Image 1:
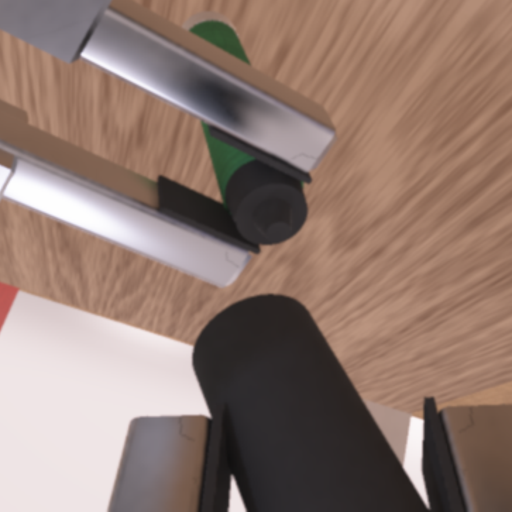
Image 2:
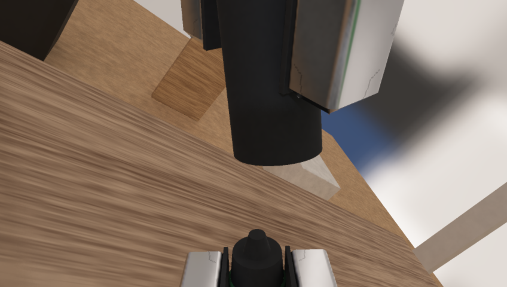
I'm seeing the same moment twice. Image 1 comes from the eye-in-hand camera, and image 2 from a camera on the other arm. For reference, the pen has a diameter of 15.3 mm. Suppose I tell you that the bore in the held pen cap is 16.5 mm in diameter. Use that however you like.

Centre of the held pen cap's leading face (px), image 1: (253, 344)
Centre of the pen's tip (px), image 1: (278, 232)
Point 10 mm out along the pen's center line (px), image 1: (291, 266)
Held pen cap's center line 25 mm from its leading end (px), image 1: (322, 487)
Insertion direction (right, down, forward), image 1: [-0.21, -0.50, 0.84]
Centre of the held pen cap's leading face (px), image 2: (277, 151)
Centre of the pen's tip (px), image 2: (257, 234)
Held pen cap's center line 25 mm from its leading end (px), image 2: (268, 27)
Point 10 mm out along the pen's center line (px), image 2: (257, 202)
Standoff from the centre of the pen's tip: 2.81 cm
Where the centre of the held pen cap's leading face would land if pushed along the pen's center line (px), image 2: (275, 257)
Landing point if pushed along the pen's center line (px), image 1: (224, 232)
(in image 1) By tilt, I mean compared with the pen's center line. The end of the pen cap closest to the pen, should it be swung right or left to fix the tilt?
It should be swung right.
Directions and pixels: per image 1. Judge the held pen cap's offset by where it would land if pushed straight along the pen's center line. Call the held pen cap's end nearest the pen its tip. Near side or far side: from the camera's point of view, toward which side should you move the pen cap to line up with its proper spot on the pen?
Far side
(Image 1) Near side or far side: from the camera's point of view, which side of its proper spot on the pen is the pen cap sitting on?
Near side
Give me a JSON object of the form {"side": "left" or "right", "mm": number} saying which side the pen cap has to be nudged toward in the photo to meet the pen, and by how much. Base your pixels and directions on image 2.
{"side": "left", "mm": 4.7}
